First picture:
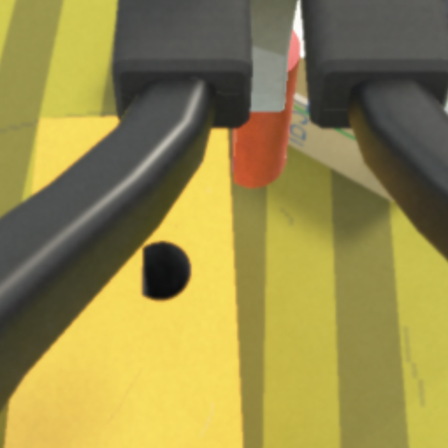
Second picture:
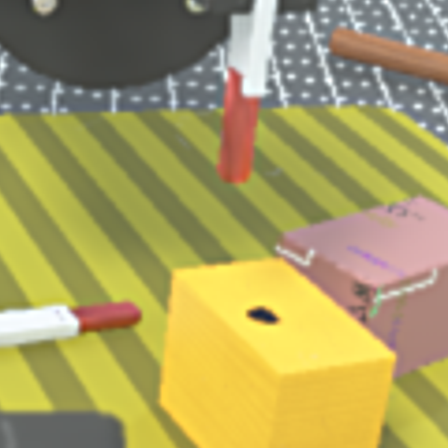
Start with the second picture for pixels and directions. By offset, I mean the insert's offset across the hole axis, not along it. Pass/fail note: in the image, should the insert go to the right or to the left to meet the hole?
To the right

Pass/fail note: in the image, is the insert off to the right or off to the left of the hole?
Off to the left

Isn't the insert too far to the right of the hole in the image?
No

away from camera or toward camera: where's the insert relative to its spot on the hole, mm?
toward camera, 3.7 mm

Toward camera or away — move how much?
3.7 mm away from the camera.
